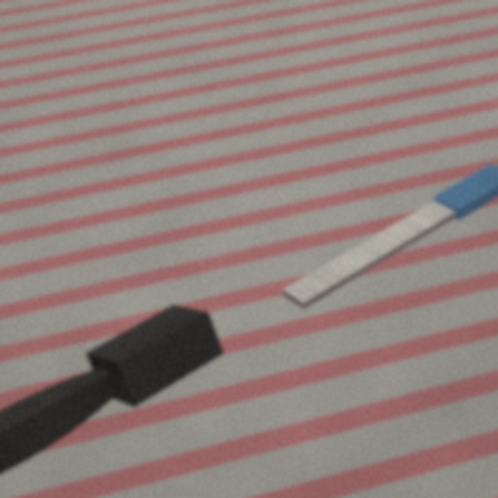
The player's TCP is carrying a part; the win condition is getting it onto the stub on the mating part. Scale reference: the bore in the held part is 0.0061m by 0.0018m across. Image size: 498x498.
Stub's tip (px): [293, 299]
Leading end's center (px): [198, 328]
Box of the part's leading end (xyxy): [173, 303, 225, 354]
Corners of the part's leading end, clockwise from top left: [173, 303], [209, 310], [225, 354], [188, 344]
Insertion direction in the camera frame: [0.76, -0.40, 0.51]
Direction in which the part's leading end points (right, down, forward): [0.76, -0.40, 0.51]
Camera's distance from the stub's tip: 20.5 cm
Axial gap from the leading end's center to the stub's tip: 19.4 mm
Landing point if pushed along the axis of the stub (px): [279, 281]
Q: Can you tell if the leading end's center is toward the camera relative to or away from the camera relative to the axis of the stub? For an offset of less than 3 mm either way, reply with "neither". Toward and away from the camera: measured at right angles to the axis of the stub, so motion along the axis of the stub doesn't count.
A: neither
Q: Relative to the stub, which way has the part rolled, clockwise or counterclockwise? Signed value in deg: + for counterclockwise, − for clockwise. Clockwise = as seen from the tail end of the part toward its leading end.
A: 22.6
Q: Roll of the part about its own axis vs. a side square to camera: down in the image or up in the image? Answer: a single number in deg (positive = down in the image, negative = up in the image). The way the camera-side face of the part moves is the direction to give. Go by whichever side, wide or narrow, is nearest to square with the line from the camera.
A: 21.1
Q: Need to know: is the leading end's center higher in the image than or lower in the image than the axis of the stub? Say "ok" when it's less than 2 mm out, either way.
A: Higher
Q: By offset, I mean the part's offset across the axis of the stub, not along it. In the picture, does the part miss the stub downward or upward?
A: It misses upward in the picture.
